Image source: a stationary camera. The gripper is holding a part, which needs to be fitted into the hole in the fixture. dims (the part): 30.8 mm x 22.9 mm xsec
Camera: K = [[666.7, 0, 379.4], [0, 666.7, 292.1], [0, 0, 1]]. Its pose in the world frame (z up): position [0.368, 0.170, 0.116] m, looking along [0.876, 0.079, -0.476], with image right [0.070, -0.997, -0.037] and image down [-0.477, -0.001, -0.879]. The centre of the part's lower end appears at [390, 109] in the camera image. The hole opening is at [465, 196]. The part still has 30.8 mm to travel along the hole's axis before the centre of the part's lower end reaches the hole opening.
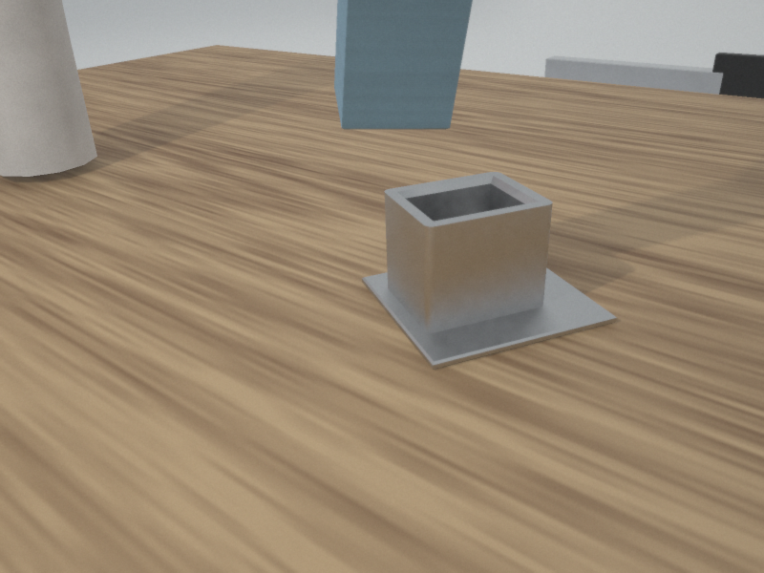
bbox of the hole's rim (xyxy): [404, 178, 529, 217]
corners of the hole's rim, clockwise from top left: [404, 192], [490, 178], [529, 200], [436, 217]
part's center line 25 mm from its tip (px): [398, 25]
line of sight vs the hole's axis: 70°
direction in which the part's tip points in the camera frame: [-0.08, 0.70, 0.71]
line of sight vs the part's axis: 61°
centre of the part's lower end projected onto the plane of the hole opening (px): [393, 208]

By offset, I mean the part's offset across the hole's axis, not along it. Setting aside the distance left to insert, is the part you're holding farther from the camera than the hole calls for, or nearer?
Nearer

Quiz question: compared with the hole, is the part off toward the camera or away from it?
Toward it

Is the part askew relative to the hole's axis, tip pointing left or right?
left

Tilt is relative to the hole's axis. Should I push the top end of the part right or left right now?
Left

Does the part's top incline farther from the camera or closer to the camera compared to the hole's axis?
closer

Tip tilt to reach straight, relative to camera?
16° toward the camera.

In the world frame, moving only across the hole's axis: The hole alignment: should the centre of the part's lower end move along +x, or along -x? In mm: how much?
+x, 10.1 mm

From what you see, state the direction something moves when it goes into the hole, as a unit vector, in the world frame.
[0.00, 0.00, -1.00]

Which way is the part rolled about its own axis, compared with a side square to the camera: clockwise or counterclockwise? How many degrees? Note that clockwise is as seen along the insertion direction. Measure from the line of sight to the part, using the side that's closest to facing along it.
counterclockwise, 12°

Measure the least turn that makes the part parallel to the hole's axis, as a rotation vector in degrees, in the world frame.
[-8, 16, 0]

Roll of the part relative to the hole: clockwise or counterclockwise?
clockwise

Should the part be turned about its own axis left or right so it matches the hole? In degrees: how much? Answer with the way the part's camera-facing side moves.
right, 13°
